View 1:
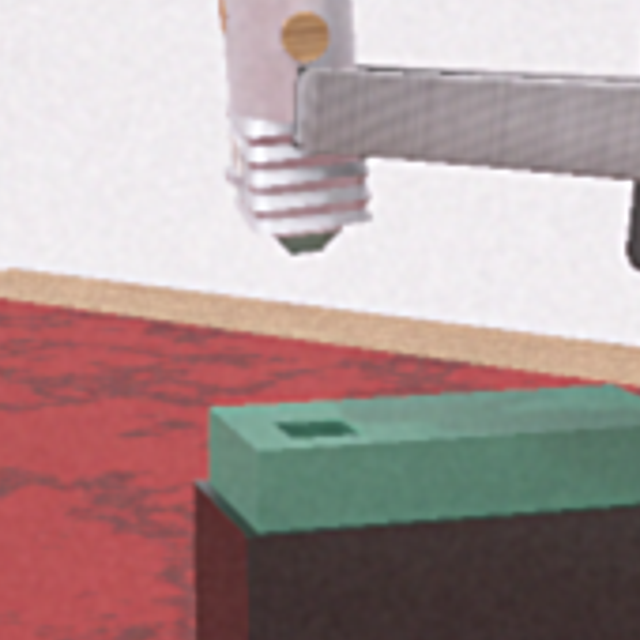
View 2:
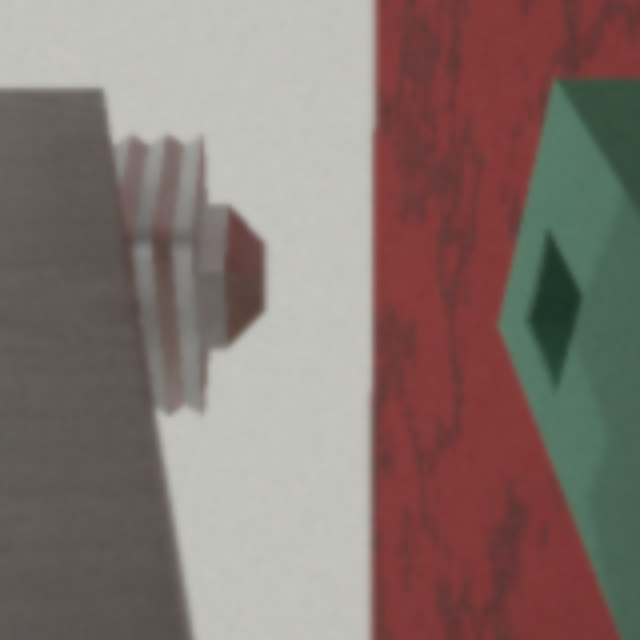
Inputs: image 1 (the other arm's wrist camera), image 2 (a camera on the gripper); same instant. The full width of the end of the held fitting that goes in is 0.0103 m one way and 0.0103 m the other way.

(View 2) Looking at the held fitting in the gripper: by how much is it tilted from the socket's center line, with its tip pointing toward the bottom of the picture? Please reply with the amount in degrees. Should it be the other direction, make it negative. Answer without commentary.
-1
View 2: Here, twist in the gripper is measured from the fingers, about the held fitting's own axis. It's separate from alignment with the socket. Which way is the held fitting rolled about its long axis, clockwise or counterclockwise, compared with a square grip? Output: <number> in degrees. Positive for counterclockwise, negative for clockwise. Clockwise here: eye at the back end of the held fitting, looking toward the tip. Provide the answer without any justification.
0
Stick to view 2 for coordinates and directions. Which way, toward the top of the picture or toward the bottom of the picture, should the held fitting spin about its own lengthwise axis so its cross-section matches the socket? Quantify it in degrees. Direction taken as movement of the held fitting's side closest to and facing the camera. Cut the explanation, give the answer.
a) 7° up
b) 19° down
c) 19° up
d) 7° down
a
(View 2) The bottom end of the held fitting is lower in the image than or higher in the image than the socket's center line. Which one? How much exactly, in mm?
higher, 2.5 mm
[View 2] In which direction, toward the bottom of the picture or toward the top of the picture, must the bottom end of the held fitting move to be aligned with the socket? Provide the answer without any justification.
down
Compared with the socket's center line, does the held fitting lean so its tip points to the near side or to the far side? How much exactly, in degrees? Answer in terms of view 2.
near side, 8°
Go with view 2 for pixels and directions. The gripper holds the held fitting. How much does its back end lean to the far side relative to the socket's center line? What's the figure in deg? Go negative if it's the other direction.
8
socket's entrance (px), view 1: (318, 428)
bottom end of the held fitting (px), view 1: (303, 250)
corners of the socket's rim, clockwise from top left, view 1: (274, 422), (341, 418), (363, 433), (293, 438)
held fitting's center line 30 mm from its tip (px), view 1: (289, 48)
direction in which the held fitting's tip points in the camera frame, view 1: [0.08, 0.90, 0.43]
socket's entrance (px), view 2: (551, 309)
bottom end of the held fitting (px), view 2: (265, 277)
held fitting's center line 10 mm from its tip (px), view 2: (165, 276)
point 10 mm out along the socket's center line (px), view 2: (447, 307)
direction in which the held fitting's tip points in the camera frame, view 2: [0.98, 0.00, -0.20]
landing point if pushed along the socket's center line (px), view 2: (549, 284)
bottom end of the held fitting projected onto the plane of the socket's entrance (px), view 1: (302, 426)
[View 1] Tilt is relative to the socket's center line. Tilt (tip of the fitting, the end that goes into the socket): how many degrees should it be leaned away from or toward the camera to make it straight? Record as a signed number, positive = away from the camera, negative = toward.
-7°
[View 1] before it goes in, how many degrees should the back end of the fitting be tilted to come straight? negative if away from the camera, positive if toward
-7°
